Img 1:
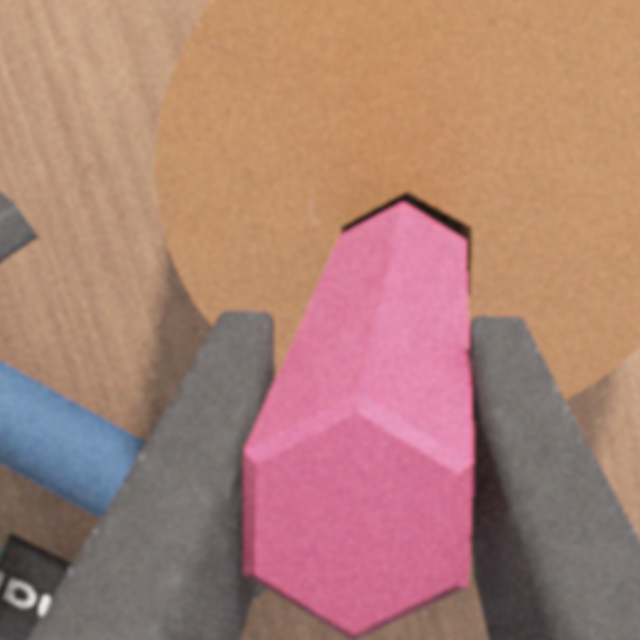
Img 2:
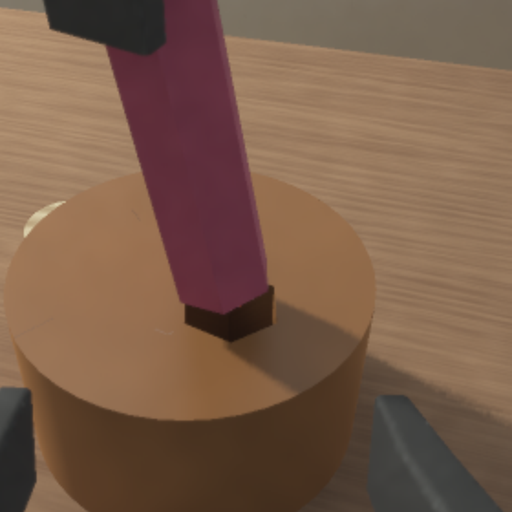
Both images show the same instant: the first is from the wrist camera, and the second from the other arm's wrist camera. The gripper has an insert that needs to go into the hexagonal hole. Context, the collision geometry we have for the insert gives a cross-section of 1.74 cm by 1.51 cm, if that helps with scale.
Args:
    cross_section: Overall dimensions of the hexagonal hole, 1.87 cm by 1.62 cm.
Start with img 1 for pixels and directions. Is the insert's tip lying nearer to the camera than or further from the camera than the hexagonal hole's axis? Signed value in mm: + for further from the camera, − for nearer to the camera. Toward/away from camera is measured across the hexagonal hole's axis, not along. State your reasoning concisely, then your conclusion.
Img 1: tip at (401, 272), hexagonal hole at (406, 261)
Img 2: tip at (224, 284), hexagonal hole at (230, 304)
Let g be the gap along the axis, d the offset away from img 1's camera, and s the offset to the right in img 1
s ≈ -0.6 mm
In img 1 it looks 1.3 mm out along the axis: 0.38 g + 0.93 d = 1.3
In img 2 it looks 3.5 mm out along the axis: 0.71 g - 0.31 d + 0.63 s = 3.5
Solving: g = 5.2 mm, d = -0.7 mm
=> -0.7
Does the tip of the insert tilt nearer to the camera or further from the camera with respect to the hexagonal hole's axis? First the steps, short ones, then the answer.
Tip at (401, 272)
50 mm back along its center line: (378, 397)
If it were straight, that would be at (407, 496)
The difference has a component of 94.0 px nearer to the camera
At about 10.28 px/mm, that's 94.0 / 10.28 = 9.1 mm
Its back end leans asin(9.1 / 50) = 10° that way, so its tip points further from the camera
=> further
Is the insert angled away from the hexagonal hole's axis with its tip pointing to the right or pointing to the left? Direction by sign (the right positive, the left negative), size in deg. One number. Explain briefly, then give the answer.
Tip at (401, 272)
50 mm back along its center line: (378, 397)
If it were straight, that would be at (407, 496)
The difference has a component of 25.5 px to the left
At about 11.64 px/mm, that's 25.5 / 11.64 = 2.2 mm
Its back end leans asin(2.2 / 50) = 3° that way, so its tip points to the right
=> 3
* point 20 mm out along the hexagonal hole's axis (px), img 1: (408, 330)
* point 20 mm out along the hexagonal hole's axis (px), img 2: (231, 216)
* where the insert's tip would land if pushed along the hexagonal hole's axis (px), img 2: (224, 305)
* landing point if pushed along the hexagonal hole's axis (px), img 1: (400, 256)
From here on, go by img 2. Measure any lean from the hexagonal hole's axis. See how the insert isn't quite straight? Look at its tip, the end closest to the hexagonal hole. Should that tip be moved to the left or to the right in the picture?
Left
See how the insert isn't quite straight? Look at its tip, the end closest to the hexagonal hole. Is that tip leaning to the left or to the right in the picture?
Right
